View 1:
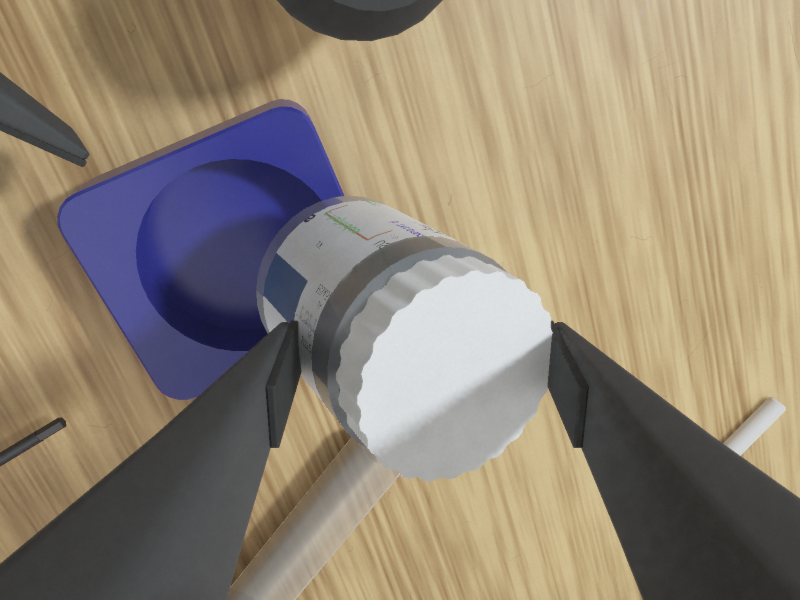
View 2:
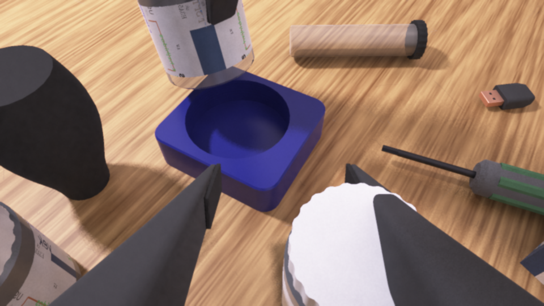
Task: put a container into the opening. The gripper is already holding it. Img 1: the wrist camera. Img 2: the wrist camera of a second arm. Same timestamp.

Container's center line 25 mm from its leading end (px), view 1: (374, 309)
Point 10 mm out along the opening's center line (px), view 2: (236, 104)
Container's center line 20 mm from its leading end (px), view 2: (202, 37)
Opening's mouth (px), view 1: (241, 259)

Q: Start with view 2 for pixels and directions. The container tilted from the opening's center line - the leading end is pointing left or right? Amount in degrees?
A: 7.4 deg right

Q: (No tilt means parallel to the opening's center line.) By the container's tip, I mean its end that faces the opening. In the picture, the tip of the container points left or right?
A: right

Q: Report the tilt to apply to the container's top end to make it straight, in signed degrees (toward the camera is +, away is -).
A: +15.7°

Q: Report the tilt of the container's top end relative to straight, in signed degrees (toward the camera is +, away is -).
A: -15.7°
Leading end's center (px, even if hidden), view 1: (341, 281)
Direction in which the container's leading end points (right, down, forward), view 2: [0.18, 0.76, 0.63]
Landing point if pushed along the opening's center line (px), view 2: (215, 86)
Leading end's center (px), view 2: (212, 67)
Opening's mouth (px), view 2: (237, 116)

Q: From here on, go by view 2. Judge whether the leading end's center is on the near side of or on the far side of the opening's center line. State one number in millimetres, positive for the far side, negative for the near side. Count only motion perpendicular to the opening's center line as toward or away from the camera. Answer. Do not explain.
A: 29.3

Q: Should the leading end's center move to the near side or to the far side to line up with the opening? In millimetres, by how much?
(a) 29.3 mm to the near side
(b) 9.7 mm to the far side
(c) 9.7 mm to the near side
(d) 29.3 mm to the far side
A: a
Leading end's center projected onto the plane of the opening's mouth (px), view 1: (336, 266)
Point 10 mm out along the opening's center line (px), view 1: (240, 269)
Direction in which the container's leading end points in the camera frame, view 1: [-0.45, -0.33, 0.83]

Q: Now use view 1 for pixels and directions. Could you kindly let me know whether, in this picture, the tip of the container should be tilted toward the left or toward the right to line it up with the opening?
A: The tip should be tilted toward the right.

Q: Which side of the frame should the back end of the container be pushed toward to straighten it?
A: Left
